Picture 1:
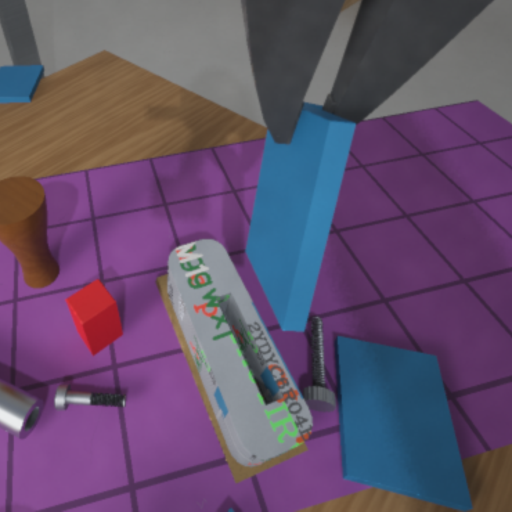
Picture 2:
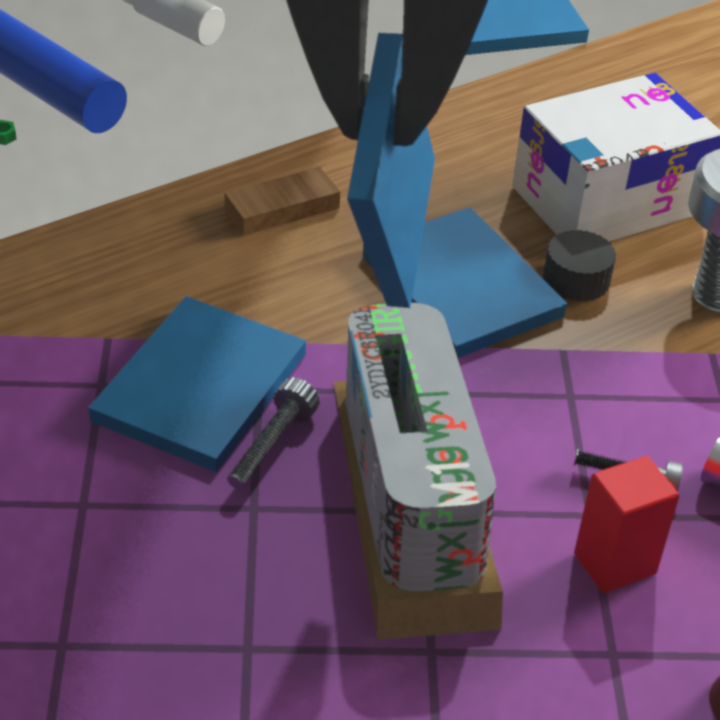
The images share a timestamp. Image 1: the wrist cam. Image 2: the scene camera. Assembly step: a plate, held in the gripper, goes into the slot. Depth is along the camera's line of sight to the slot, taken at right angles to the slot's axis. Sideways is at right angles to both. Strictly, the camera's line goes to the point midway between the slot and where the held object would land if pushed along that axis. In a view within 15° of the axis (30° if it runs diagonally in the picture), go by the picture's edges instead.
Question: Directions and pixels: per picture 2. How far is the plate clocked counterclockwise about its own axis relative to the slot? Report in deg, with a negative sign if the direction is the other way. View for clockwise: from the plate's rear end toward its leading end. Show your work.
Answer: Across its leading end, its midline runs from [400, 230] to [423, 232]
Matched to the slot, that would run from [400, 234] to [423, 228]
So it's rolled about 20° clockwise
So: -20
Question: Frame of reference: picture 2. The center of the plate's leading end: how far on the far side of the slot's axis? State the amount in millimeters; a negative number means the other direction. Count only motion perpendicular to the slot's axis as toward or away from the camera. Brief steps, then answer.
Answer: Picture 2: leading end at [411, 231], slot at [400, 381]
Picture 1: leading end at [270, 285], slot at [246, 344]
Let g be the gap along the axis, d the offset away from picture 2's camera, and s the offset to the right in picture 2
s ≈ 0.5 mm
In picture 2 it looks 42.4 mm out along the axis: 0.79 g + 0.61 d = 42.4
In picture 1 it looks 21.0 mm out along the axis: 0.36 g - 0.7 d - 0.62 s = 21.0
Solving: g = 55.2 mm, d = -2.0 mm
So: -2.0
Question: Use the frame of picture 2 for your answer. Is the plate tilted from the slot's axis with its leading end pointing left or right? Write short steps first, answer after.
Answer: Leading end at [411, 231]
50 mm back along its center line: [383, 140]
If it were straight, that would be at [421, 69]
The difference has a component of 32.9 px left
At about 3.89 px/mm, that's 32.9 / 3.89 = 8.5 mm
Its rear end leans asin(8.5 / 50) = 10° that way, so its leading end points right
So: Right
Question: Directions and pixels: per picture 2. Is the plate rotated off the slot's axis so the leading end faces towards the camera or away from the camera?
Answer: Away
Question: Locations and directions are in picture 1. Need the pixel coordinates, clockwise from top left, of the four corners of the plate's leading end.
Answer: [245, 251], [261, 253], [304, 332], [282, 330]
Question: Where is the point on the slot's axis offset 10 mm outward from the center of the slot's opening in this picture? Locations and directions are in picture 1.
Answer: [250, 336]
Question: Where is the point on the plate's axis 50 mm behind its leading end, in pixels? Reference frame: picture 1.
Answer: [299, 147]
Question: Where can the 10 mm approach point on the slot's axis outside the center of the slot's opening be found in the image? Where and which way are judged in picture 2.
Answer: [402, 355]
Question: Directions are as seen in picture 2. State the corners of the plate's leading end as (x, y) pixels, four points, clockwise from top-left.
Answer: [412, 157], [435, 158], [410, 308], [386, 306]
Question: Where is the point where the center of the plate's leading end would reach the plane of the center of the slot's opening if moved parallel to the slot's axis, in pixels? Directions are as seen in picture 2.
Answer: [401, 386]
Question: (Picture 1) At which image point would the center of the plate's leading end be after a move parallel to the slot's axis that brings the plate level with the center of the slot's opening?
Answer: [244, 339]
